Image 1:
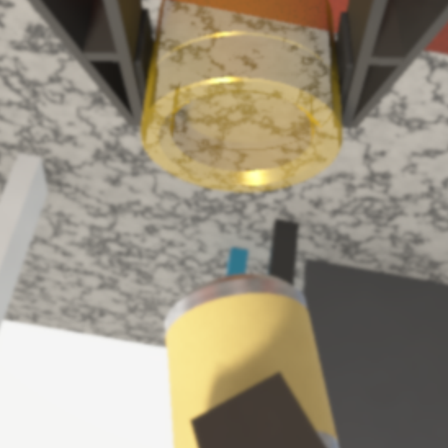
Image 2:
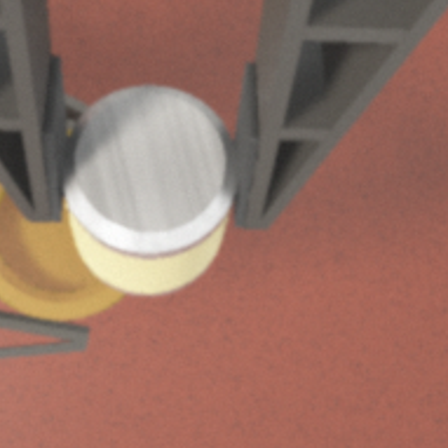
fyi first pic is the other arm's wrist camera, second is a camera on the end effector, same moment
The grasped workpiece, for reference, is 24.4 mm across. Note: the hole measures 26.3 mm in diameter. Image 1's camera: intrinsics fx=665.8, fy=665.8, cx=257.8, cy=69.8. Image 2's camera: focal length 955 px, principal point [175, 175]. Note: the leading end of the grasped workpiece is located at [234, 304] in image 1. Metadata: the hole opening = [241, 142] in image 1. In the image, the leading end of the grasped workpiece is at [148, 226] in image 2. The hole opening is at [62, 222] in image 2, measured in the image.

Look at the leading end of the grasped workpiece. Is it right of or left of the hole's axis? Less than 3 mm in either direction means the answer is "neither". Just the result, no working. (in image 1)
neither
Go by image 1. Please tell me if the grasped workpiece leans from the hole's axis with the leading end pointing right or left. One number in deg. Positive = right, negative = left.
-9.8
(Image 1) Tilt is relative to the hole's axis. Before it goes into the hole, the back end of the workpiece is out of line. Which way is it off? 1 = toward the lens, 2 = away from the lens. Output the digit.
1
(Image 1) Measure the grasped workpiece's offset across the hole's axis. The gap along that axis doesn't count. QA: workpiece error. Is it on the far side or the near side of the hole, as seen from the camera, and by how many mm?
Far side, 15 mm
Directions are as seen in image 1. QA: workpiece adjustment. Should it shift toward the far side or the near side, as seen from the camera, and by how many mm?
Near side, 15 mm
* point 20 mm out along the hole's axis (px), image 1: [238, 246]
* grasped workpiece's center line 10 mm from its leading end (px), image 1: [242, 361]
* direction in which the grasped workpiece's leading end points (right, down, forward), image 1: [-0.16, -0.68, 0.71]
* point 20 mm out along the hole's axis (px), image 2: [62, 210]
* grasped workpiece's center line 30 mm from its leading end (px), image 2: [150, 164]
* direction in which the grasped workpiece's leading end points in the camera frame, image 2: [-0.04, 0.34, 0.94]
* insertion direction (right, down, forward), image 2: [-0.12, 0.15, 0.98]
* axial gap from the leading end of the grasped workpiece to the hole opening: 24 mm
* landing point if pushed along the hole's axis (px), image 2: [136, 239]
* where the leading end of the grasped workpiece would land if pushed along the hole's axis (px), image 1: [239, 183]
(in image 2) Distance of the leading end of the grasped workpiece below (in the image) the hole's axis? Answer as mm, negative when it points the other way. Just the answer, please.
3
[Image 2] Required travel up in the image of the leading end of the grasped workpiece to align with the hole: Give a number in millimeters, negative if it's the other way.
3
